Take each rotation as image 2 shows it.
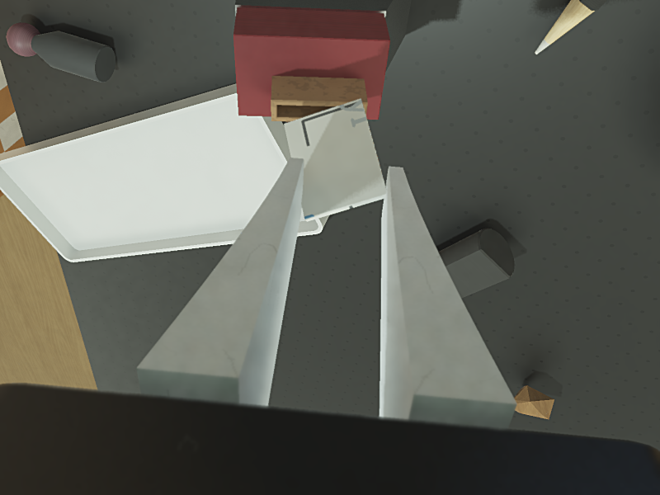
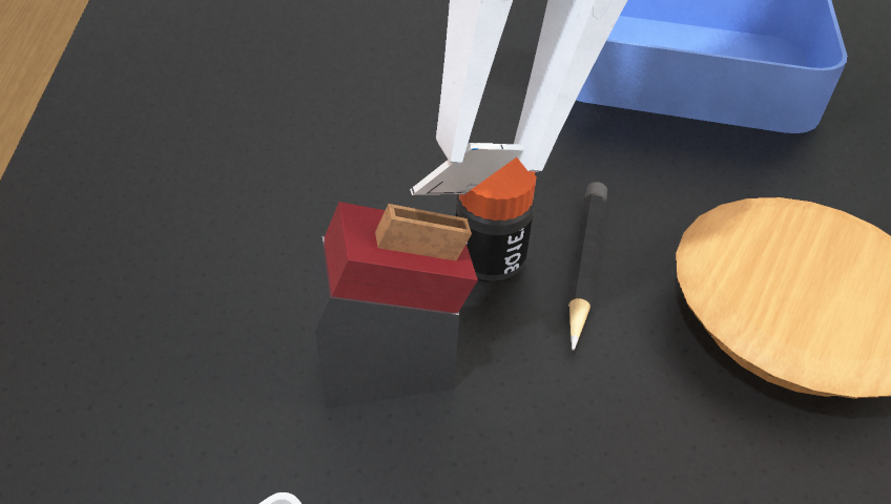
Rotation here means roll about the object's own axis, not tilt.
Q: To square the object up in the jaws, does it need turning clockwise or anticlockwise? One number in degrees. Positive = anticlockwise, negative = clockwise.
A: -15.3
